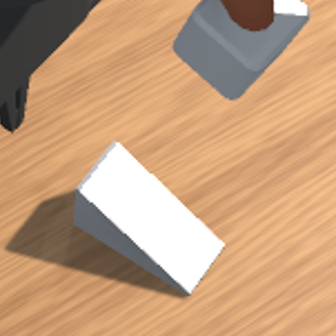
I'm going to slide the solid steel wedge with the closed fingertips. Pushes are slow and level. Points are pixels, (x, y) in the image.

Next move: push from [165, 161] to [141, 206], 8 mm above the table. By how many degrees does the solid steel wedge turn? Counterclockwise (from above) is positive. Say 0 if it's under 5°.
0

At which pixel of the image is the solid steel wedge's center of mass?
[134, 214]

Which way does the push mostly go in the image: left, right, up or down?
down
